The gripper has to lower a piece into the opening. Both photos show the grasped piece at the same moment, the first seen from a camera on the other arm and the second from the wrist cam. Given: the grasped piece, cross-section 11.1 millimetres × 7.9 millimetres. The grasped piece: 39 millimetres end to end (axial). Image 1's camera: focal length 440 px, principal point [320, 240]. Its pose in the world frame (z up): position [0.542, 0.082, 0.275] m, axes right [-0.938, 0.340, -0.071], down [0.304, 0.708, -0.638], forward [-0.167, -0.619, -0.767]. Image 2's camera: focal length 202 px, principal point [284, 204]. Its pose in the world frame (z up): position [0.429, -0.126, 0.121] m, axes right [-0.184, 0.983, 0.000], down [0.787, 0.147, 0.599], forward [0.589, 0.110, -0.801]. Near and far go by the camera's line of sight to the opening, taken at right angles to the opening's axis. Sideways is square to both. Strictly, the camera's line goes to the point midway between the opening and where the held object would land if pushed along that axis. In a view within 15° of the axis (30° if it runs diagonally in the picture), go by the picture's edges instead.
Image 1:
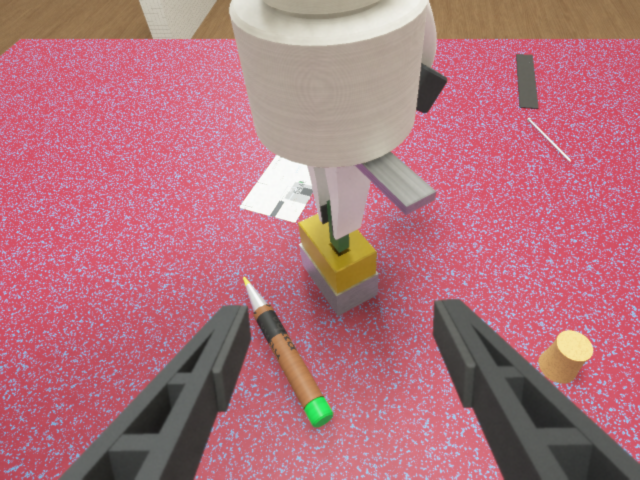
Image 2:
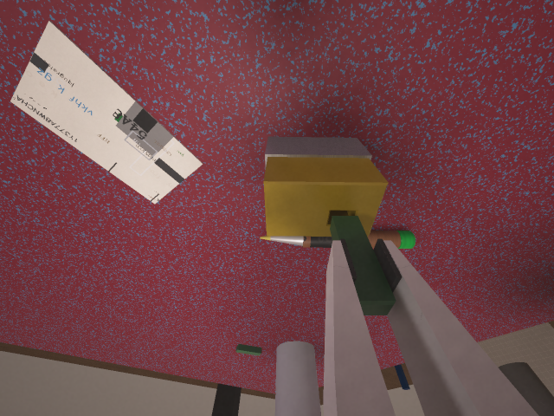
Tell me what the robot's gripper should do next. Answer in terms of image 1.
It's lined up and straight, so slide it straight in.
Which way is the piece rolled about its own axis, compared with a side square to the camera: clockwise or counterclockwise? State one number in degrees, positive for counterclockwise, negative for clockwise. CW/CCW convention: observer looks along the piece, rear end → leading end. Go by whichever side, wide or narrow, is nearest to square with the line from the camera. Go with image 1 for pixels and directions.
30
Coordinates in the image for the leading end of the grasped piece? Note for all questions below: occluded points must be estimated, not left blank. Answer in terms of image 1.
[339, 245]
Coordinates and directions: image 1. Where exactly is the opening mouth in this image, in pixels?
[339, 247]
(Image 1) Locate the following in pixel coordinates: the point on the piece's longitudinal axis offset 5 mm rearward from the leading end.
[339, 240]
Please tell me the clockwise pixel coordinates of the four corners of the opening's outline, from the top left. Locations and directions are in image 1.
[329, 244], [340, 238], [349, 250], [338, 256]
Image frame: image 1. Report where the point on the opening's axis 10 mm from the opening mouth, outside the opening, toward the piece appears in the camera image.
[339, 237]
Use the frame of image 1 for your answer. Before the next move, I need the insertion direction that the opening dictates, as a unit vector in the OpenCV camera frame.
[0.07, 0.64, 0.77]
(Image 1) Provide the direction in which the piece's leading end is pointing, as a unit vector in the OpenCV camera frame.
[0.07, 0.64, 0.77]
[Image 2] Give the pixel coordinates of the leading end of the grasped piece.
[343, 221]
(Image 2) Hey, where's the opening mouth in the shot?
[341, 218]
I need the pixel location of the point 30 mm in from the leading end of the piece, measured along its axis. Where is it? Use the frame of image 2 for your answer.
[364, 282]
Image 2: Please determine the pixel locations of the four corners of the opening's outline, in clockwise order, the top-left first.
[330, 211], [356, 211], [352, 225], [327, 225]
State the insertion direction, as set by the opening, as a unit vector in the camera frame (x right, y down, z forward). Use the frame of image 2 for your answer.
[0.00, -0.60, 0.80]
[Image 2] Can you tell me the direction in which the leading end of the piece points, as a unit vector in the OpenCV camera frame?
[0.00, -0.60, 0.80]
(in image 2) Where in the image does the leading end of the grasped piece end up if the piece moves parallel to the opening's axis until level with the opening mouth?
[341, 218]
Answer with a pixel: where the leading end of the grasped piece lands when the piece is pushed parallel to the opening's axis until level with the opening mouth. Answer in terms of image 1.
[339, 247]
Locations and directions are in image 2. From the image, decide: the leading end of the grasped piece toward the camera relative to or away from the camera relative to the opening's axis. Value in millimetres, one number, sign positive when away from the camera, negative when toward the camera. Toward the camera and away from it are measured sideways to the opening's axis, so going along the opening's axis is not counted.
0
